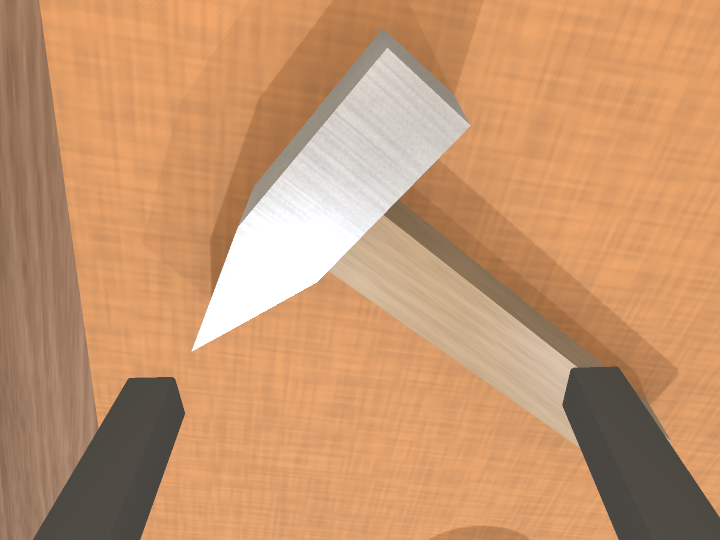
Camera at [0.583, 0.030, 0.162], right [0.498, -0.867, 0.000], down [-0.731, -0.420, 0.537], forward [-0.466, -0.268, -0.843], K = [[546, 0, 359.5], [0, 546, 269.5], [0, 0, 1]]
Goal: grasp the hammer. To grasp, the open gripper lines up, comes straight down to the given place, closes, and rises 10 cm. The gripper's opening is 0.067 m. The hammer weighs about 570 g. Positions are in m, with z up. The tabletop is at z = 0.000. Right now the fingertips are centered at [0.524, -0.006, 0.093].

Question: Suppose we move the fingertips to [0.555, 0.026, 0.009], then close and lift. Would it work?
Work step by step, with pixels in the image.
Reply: Open fingertips: [194, 43] and [449, 34]
Their height above the table: 0.009 m
Way in: clear.
The fingers overlap it by 0.019 m from their tips.
They meet a corner or a slope.
That's too steep for friction to hold.
Answer: No

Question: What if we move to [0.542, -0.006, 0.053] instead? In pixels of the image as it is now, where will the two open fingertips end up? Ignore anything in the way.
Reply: [258, 213] and [561, 204]

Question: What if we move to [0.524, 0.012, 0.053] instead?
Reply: [154, 237] and [447, 229]
